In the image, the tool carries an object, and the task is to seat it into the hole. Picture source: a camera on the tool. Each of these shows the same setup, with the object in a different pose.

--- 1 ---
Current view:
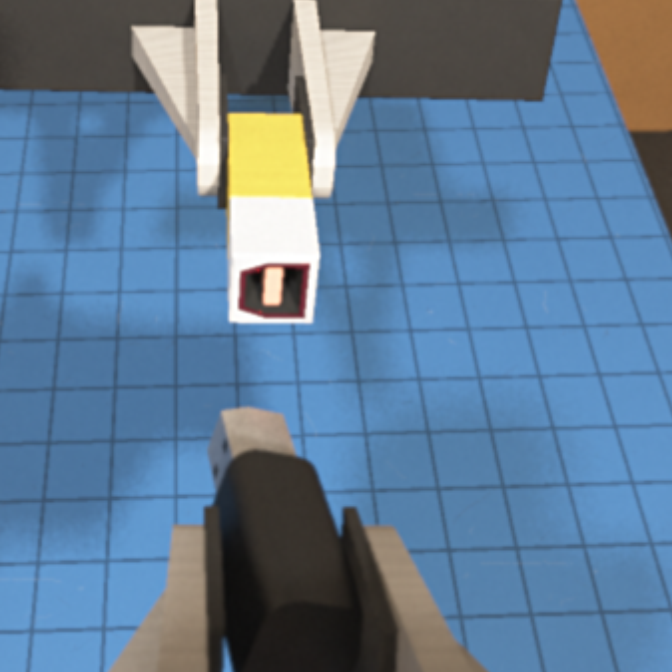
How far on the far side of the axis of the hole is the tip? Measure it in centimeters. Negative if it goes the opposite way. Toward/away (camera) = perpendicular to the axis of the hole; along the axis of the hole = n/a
-0.18

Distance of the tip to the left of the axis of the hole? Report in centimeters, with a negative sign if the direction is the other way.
0.48

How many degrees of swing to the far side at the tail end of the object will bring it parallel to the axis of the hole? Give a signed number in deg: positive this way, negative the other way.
13.1

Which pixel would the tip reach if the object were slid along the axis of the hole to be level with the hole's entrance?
[237, 282]

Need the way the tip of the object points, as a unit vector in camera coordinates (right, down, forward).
[-0.15, -0.40, 0.90]

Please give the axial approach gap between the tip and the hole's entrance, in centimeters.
2.73

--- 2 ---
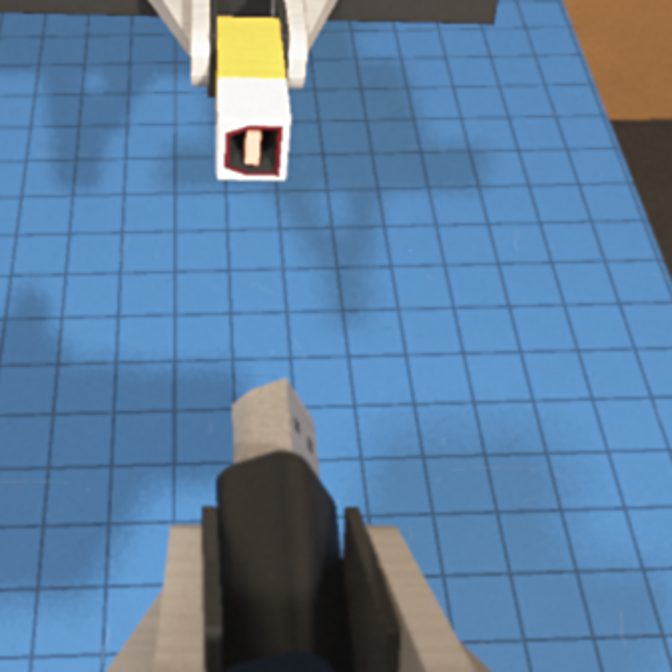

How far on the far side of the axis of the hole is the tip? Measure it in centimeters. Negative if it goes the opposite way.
-0.91

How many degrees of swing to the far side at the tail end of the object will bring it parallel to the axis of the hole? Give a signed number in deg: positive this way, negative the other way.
0.0

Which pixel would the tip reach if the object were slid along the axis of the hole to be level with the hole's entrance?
[252, 104]

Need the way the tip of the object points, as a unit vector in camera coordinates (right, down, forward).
[-0.02, -0.61, 0.79]

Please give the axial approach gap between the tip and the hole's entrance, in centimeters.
6.61

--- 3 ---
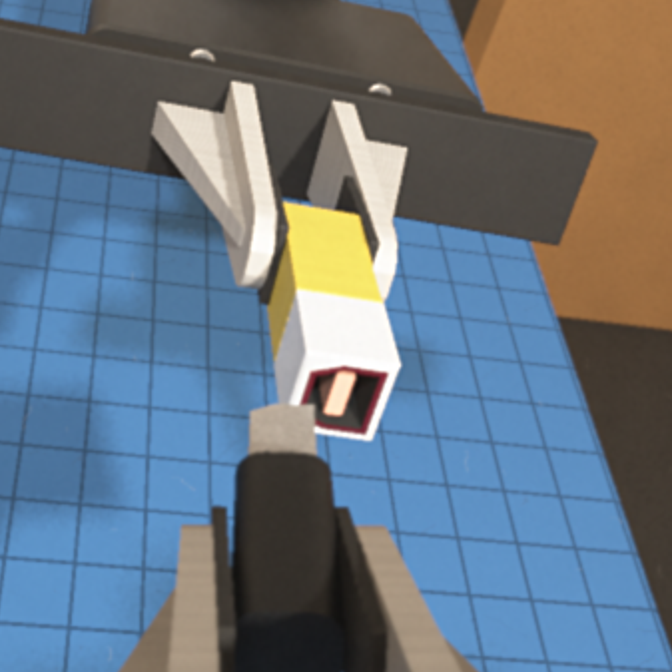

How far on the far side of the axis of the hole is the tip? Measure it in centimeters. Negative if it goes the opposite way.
-0.19

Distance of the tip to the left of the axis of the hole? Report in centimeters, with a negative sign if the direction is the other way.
0.77

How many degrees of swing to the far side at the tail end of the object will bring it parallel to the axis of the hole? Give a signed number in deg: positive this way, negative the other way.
6.0

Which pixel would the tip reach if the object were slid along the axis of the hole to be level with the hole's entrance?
[276, 396]

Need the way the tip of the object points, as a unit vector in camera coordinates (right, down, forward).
[0.02, -0.43, 0.90]

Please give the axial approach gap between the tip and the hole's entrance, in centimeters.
0.62

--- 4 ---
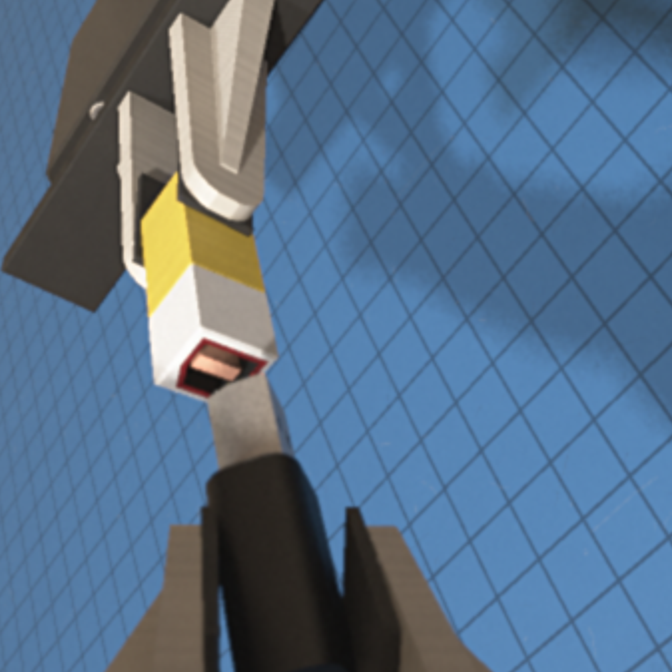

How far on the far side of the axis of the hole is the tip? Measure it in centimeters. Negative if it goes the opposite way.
-1.31

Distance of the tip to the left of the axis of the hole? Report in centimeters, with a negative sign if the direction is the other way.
-0.28

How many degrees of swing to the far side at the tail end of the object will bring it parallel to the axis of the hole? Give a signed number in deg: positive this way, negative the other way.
-4.6

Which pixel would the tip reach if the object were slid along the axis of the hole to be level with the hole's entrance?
[227, 297]

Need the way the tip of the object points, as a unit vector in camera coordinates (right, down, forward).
[-0.15, -0.67, 0.73]

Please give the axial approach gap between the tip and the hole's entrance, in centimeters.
1.76

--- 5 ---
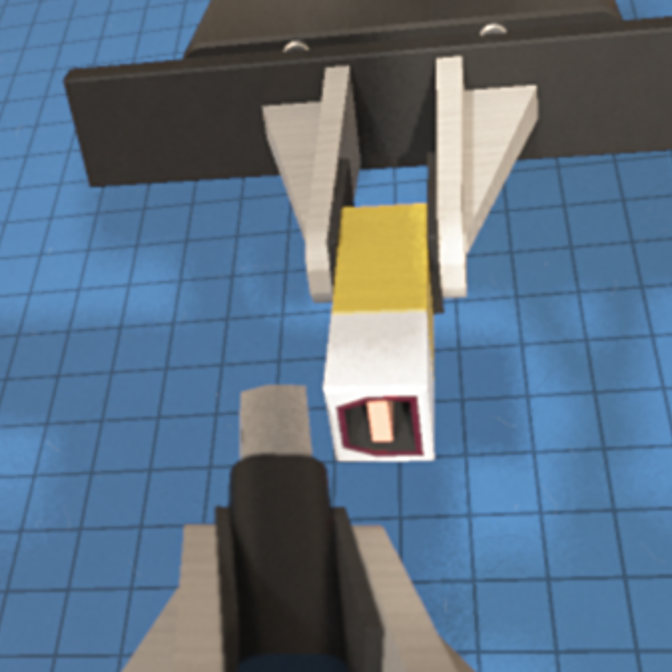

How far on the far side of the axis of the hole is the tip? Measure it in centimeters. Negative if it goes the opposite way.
-0.32

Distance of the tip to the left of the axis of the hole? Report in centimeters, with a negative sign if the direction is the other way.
1.27

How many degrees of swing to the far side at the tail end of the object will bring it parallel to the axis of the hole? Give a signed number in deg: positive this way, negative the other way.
-0.4

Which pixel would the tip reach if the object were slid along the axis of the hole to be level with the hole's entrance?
[273, 395]

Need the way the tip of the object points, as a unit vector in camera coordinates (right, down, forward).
[-0.02, -0.61, 0.79]

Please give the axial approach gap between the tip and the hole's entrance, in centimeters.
0.20

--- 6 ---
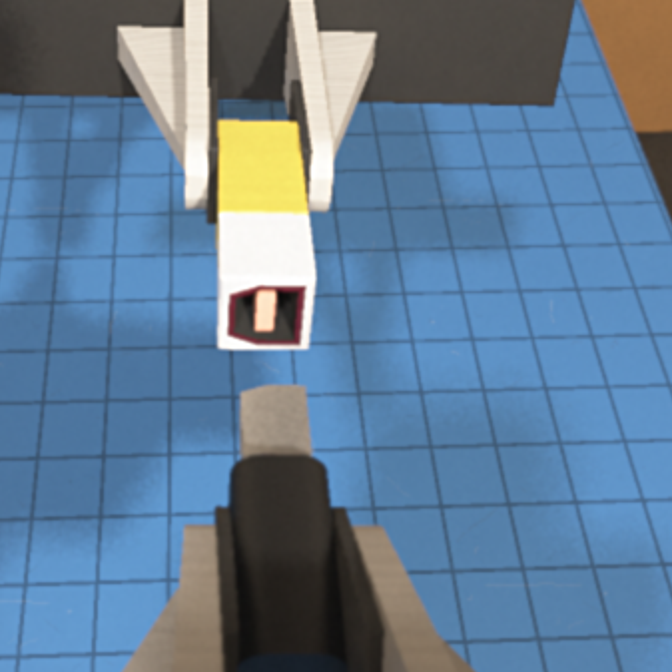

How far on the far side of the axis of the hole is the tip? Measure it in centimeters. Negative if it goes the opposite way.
0.00

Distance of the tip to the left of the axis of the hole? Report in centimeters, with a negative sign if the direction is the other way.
0.00

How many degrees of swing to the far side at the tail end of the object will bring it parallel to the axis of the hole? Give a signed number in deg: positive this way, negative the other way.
0.0

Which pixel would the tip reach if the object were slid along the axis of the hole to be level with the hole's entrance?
[265, 315]

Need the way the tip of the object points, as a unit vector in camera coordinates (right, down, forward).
[-0.02, -0.61, 0.79]

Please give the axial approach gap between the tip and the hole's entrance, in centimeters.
1.56

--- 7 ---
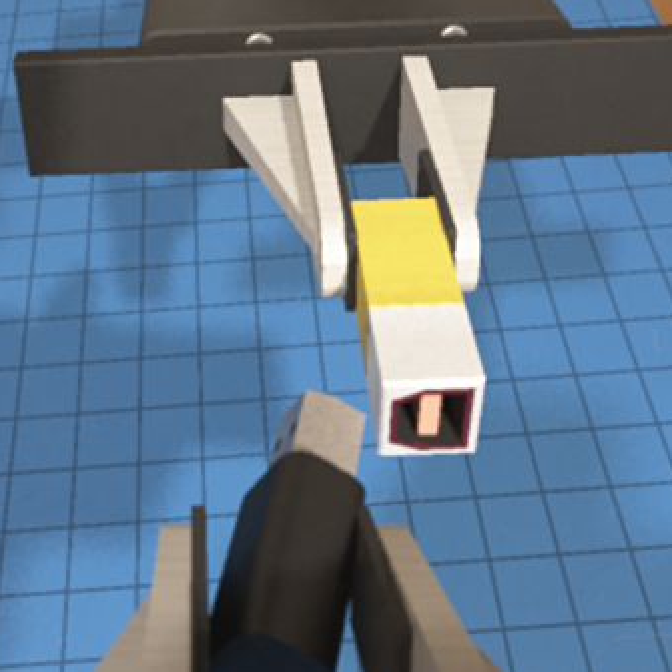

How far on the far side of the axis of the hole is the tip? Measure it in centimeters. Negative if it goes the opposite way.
-0.43

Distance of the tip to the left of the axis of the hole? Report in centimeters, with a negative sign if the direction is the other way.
1.25

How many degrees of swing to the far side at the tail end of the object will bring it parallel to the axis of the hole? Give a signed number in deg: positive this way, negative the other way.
5.4

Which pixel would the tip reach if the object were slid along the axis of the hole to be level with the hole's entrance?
[320, 410]

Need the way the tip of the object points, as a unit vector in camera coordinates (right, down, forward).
[0.21, -0.54, 0.81]

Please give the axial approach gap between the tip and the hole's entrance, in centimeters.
0.11

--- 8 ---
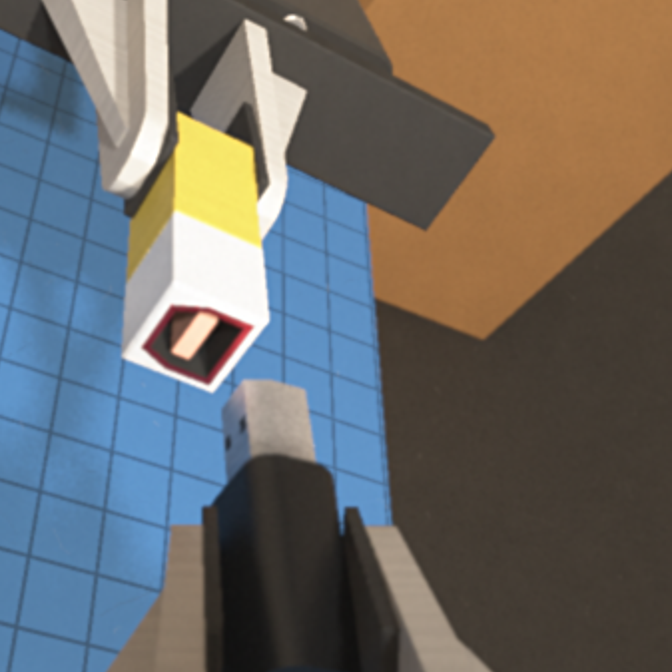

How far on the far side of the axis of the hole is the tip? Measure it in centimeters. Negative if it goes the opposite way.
0.89

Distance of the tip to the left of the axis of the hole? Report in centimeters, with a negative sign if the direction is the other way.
-0.71

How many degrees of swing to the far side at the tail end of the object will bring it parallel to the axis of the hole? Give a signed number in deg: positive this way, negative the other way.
-6.3

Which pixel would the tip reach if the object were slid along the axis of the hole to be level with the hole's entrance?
[259, 396]

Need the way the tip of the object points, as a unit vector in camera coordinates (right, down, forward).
[-0.07, -0.67, 0.74]

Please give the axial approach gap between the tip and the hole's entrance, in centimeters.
0.07
